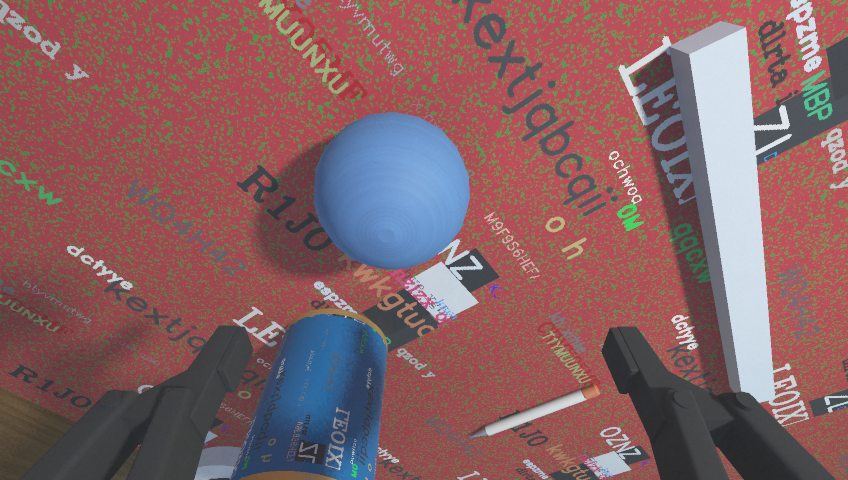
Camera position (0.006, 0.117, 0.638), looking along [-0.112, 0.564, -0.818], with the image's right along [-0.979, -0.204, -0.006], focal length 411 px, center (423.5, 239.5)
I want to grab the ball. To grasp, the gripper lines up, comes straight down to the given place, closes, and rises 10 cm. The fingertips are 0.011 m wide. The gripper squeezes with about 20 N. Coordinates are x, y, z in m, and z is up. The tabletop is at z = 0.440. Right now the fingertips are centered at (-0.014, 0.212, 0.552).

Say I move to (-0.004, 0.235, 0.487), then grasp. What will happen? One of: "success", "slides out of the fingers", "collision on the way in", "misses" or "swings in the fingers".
slides out of the fingers
